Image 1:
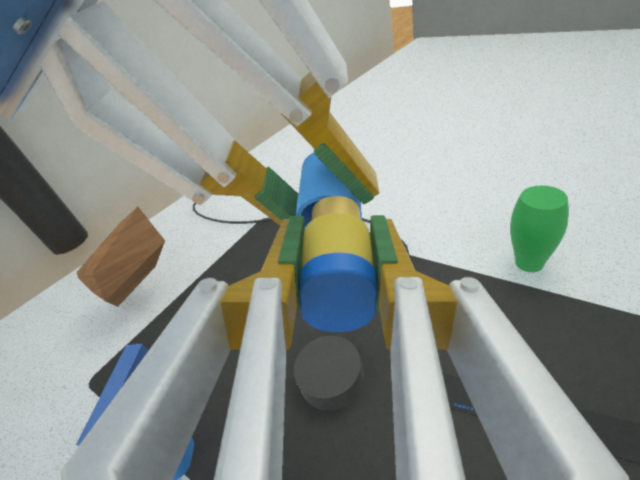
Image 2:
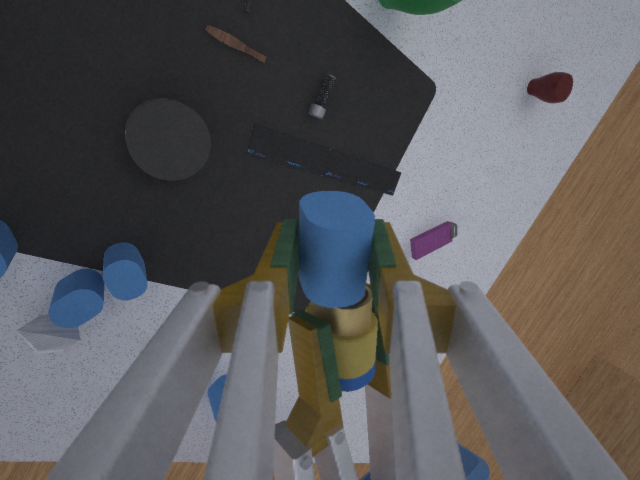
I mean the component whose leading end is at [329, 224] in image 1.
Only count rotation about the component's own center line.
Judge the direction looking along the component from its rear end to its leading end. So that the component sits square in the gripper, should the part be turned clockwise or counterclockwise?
Clockwise
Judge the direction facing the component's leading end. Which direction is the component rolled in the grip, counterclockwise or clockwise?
Clockwise
